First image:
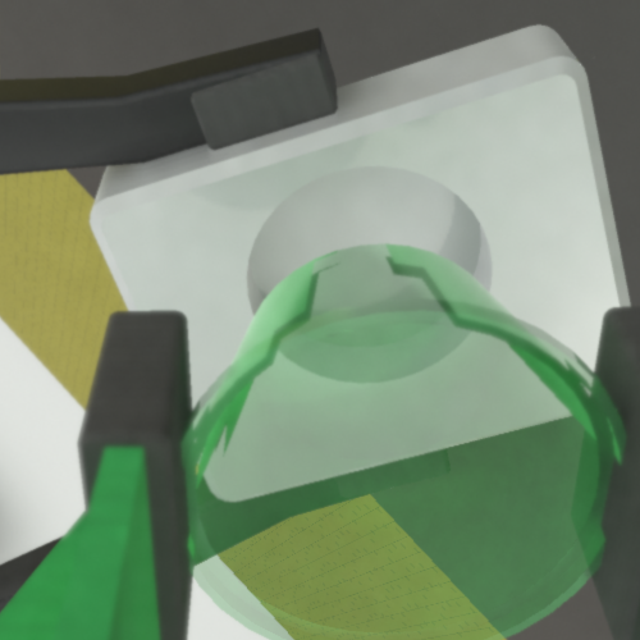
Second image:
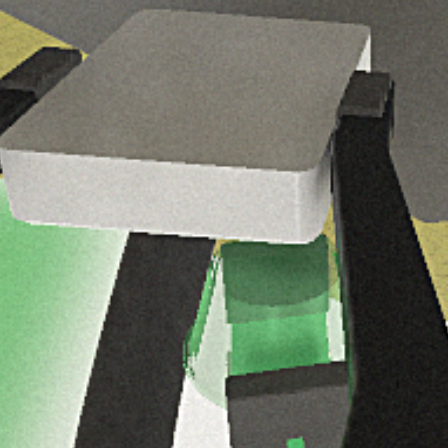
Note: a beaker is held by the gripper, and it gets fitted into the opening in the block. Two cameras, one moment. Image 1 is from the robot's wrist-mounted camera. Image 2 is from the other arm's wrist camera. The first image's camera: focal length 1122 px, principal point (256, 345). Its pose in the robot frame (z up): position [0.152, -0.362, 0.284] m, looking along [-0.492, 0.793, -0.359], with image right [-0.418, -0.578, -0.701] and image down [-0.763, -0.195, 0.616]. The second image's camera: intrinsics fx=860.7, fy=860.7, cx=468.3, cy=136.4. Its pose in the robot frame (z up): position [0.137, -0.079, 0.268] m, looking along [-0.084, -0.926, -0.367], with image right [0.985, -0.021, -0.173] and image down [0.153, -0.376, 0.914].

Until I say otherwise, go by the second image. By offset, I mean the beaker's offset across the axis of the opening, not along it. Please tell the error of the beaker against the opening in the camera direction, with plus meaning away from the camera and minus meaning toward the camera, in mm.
-1.6 mm
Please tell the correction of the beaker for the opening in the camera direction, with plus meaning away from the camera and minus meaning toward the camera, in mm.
+1.6 mm
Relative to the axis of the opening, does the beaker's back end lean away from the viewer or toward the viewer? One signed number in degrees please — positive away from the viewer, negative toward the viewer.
1
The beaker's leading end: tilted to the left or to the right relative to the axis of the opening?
Right
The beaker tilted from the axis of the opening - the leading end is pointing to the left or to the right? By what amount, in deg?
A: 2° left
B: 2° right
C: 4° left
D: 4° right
B
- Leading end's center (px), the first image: (374, 359)
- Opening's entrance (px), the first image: (369, 280)
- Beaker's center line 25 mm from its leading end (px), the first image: (399, 506)
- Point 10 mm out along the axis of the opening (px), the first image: (374, 316)
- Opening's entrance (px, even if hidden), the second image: (243, 147)
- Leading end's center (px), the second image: (277, 263)
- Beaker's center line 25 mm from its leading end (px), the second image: (278, 346)
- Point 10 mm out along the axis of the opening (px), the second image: (246, 187)
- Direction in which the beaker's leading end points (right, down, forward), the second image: [0.10, -0.87, -0.49]
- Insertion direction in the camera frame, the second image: [0.06, -0.88, -0.48]
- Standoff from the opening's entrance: 29.6 mm
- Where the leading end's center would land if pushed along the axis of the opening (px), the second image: (272, 149)
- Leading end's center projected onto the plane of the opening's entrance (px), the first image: (357, 243)
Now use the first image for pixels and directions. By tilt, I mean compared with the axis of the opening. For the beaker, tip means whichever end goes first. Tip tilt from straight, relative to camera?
2° toward the camera.
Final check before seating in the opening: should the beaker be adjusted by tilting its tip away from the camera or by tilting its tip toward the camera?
It should be adjusted by tilting its tip 2° away from the camera.
